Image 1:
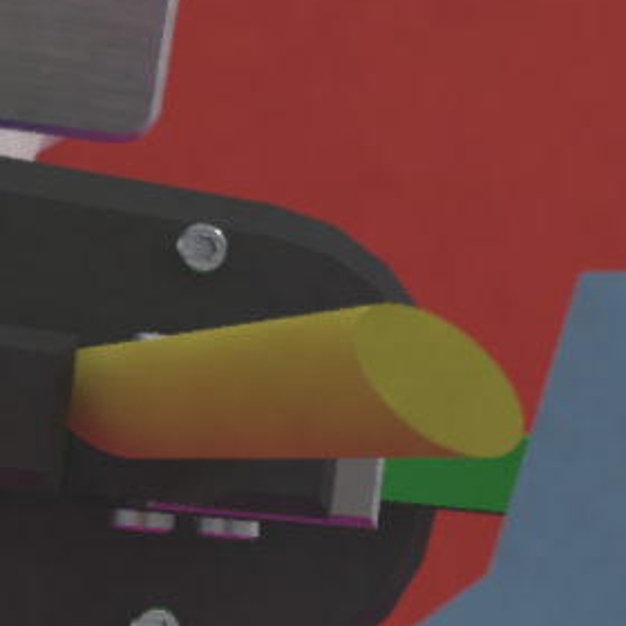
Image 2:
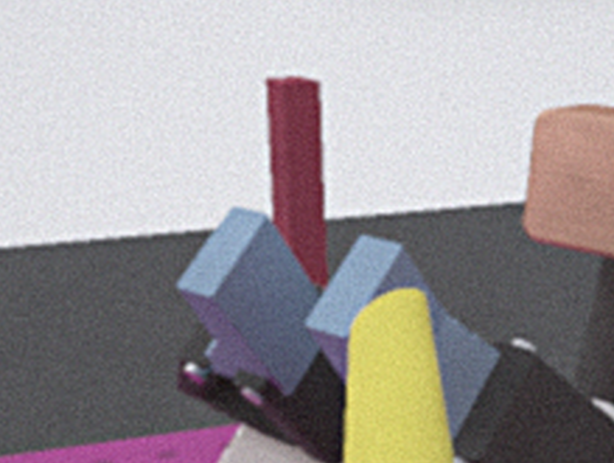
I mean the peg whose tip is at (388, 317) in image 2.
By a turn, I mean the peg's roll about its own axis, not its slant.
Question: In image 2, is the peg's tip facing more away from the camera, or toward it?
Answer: away
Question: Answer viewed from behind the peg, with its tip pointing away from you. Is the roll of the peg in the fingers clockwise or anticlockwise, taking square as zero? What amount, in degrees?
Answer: anticlockwise, 30°
